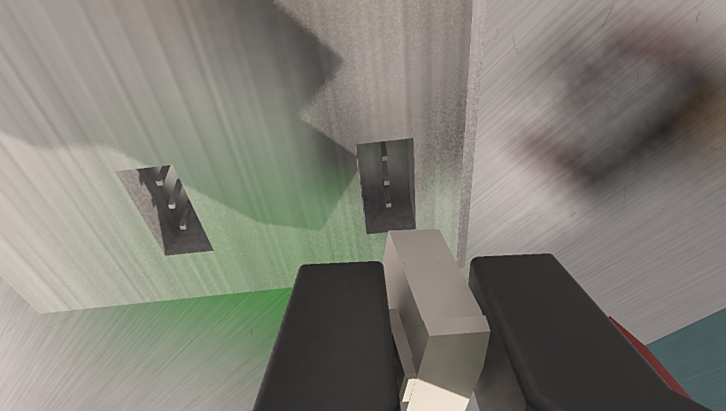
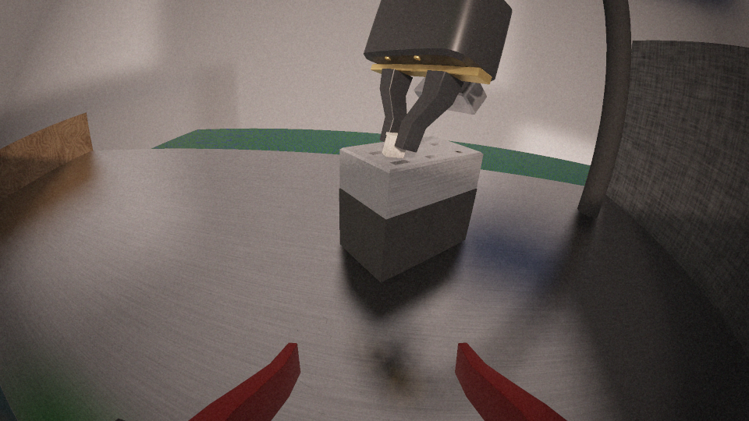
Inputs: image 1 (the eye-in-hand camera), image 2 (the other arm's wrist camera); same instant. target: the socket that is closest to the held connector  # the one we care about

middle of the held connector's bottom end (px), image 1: [403, 273]
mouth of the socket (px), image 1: [387, 190]
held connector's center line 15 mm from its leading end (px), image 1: [438, 368]
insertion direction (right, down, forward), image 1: [-0.06, -0.69, 0.72]
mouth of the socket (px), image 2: [400, 162]
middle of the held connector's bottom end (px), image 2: [392, 156]
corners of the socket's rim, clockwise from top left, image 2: [389, 162], [404, 159], [410, 162], [395, 165]
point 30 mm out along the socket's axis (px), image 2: [403, 125]
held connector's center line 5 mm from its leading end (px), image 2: [394, 150]
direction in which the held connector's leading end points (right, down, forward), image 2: [-0.24, 0.84, 0.49]
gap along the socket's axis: 6.8 mm
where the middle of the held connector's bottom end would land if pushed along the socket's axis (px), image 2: [392, 164]
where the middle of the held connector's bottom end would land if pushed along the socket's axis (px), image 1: [397, 237]

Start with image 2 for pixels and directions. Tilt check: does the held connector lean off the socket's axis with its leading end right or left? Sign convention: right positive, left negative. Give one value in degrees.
-11

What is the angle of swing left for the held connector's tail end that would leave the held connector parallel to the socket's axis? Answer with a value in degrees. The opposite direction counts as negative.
11

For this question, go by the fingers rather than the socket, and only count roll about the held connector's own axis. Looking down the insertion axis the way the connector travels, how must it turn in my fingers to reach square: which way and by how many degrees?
Counterclockwise, 9 degrees

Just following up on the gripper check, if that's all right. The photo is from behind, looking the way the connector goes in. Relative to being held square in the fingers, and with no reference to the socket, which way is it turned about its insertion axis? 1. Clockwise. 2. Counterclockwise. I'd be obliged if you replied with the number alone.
1

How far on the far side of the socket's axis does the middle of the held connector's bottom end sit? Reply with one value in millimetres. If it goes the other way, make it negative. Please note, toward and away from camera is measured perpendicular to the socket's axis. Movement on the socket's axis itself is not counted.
-6.9

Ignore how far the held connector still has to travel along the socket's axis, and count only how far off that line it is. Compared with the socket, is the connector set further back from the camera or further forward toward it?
Further forward

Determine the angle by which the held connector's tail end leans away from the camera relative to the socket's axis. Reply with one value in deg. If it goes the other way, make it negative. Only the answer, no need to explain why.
-2

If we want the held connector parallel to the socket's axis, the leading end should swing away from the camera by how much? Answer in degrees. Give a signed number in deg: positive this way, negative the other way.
-2

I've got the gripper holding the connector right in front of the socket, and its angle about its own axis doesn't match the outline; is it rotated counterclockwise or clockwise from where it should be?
It's rotated 14° clockwise from where it should be.

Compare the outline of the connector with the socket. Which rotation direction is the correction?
Counterclockwise

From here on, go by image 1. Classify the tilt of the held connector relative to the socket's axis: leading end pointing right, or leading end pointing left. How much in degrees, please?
left, 9 degrees

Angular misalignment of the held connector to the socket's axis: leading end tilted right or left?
left
